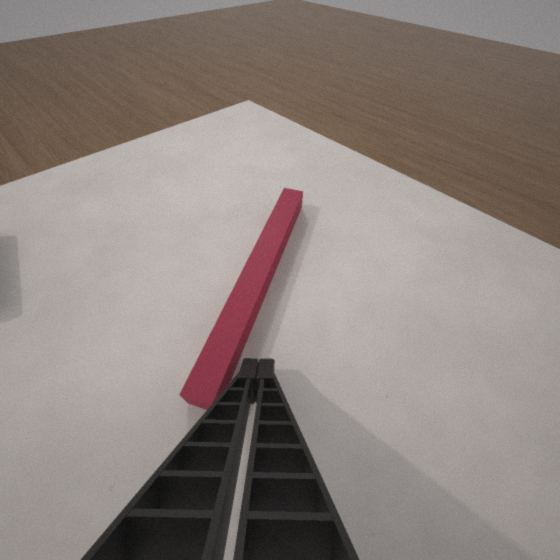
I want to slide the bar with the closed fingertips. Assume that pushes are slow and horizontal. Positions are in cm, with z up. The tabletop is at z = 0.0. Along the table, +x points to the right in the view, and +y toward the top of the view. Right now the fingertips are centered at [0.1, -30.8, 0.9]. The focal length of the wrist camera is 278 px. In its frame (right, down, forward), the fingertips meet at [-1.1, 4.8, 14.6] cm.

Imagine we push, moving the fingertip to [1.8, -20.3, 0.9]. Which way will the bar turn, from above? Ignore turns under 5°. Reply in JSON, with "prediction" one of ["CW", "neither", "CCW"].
{"prediction": "neither"}

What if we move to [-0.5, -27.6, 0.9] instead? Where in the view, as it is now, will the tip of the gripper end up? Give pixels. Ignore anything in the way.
[250, 317]
